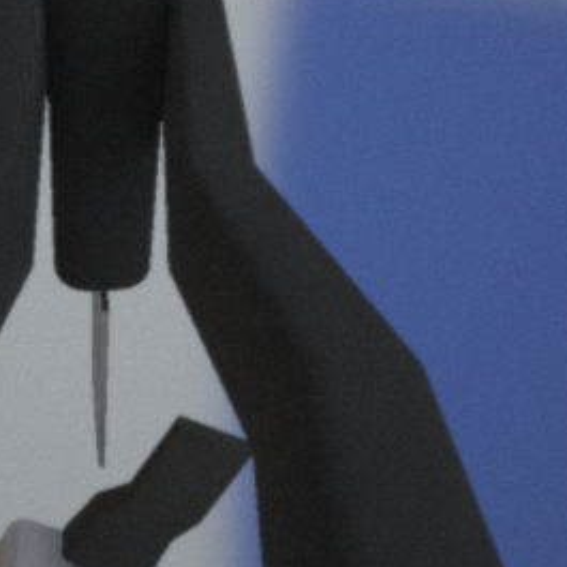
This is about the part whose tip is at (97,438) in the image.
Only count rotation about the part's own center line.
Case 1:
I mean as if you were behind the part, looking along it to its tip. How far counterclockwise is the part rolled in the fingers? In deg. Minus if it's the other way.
5
